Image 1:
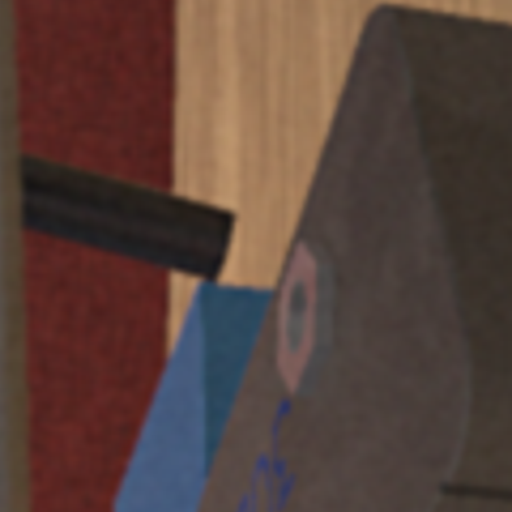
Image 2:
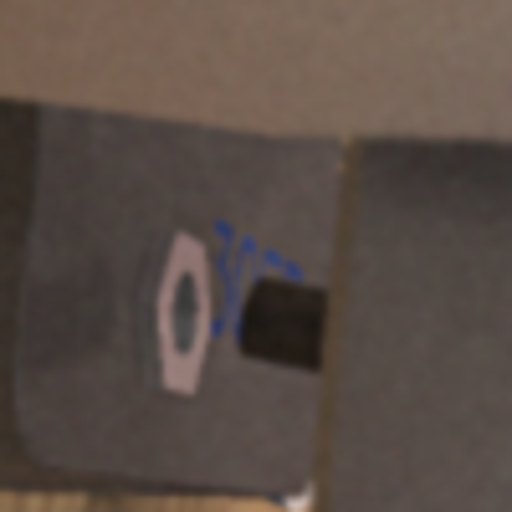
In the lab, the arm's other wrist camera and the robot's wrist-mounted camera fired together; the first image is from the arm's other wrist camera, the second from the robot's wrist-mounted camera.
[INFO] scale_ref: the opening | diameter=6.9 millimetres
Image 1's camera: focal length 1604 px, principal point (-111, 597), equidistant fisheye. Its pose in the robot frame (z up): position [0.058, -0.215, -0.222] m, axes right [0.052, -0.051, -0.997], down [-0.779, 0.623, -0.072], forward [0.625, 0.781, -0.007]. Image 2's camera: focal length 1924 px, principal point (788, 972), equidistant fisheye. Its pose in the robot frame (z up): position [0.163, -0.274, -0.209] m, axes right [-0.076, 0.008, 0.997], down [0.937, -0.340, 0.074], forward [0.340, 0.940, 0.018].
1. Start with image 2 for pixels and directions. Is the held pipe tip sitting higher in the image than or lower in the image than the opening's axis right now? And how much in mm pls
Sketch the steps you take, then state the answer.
Tip at (255, 316), opening at (185, 314)
Gap along the axis ≈ 7.9 mm
Pushed straight in, it lands at (157, 315)
Its miss has a component of 1.6 px down in the image
Scale that way ≈ 12.72 px/mm
Offset = 1.6 / 12.72 = 0.1 mm
Answer: Lower, 0.1 mm
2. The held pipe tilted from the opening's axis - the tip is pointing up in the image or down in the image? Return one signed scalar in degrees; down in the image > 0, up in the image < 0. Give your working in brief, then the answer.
Tip at (255, 316)
10 mm back along its center line: (378, 344)
If it were straight, that would be at (385, 319)
The difference has a component of 24.4 px down in the image
At about 13.33 px/mm, that's 24.4 / 13.33 = 1.8 mm
Its tail end leans asin(1.8 / 10) = 10° that way, so its tip points up in the image
Answer: -10
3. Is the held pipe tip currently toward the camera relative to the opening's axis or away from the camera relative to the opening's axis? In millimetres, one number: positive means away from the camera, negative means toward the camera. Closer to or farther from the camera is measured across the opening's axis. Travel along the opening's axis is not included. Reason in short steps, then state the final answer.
Image 2: tip at (255, 316), opening at (185, 314)
Image 1: tip at (225, 247), opening at (296, 316)
Let g be the gap along the axis, d the offset away from image 2's camera, and s the offset downward in image 2
s ≈ 0.1 mm
In image 2 it looks 5.3 mm out along the axis: 0.95 g + 0.31 d = 5.3
In image 1 it looks -5.3 mm across the axis (down is positive): 0.75 d - 0.66 s = -5.3
Solving: g = 7.9 mm, d = -7.0 mm
Answer: -7.0
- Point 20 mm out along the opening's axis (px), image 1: (75, 295)
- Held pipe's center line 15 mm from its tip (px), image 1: (57, 200)
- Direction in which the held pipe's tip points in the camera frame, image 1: [0.96, 0.27, -0.04]
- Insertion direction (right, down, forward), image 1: [1.00, 0.07, 0.01]
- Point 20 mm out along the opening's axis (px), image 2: (430, 319)
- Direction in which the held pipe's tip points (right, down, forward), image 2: [-0.96, -0.27, 0.00]
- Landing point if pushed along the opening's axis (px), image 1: (313, 257)
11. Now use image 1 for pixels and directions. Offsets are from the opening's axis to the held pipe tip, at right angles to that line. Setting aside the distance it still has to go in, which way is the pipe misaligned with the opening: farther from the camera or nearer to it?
Nearer
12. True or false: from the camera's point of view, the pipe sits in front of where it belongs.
True
